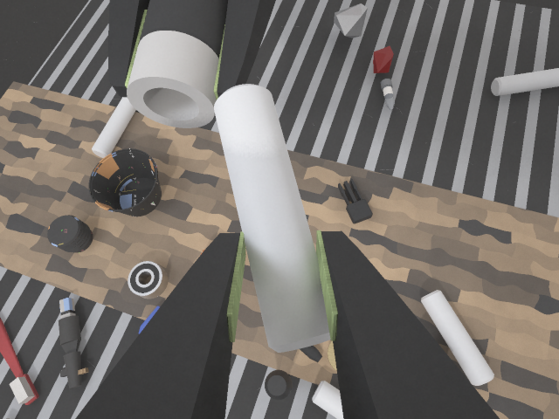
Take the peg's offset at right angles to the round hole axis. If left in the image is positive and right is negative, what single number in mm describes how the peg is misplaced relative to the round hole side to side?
-23.0 mm

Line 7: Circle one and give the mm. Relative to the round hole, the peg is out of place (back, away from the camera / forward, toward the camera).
Forward, toward the camera, 18.3 mm

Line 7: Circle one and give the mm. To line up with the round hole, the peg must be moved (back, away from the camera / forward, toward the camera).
Back, away from the camera, 18.3 mm

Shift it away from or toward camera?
Away

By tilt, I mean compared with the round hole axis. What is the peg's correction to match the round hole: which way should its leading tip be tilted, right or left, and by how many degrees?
Right, 19 degrees

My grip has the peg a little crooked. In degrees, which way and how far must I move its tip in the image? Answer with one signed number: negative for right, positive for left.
-19°

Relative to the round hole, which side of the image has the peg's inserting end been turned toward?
Left
